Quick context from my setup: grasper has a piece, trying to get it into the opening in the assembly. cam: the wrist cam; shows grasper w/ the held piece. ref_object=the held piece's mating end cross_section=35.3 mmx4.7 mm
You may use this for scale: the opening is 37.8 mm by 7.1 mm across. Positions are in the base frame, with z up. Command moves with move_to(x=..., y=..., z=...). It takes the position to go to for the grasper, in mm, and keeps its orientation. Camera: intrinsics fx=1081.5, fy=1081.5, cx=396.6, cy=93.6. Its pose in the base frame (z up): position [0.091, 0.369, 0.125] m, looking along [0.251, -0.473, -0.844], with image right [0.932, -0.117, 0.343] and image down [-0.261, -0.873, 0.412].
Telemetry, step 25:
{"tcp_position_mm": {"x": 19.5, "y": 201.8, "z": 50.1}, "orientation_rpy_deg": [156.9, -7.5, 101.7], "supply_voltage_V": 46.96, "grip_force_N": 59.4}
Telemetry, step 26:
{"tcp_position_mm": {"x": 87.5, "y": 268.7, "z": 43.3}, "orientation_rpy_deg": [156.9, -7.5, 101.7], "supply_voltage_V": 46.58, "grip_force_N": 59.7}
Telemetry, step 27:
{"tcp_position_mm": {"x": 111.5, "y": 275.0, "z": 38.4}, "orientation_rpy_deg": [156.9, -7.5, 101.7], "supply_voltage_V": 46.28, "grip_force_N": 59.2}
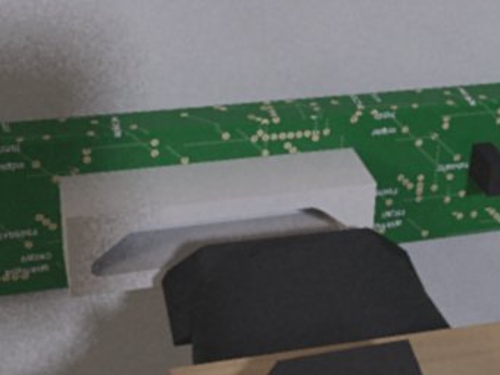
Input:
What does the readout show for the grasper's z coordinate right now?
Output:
38.4
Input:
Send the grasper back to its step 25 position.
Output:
move_to(x=19.5, y=201.8, z=50.1)
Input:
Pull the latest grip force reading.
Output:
59.2 N
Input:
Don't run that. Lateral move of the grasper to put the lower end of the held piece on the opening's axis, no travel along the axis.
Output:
move_to(x=104.2, y=276.3, z=38.4)
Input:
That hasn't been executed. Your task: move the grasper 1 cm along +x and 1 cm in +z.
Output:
move_to(x=121.5, y=275.0, z=48.4)
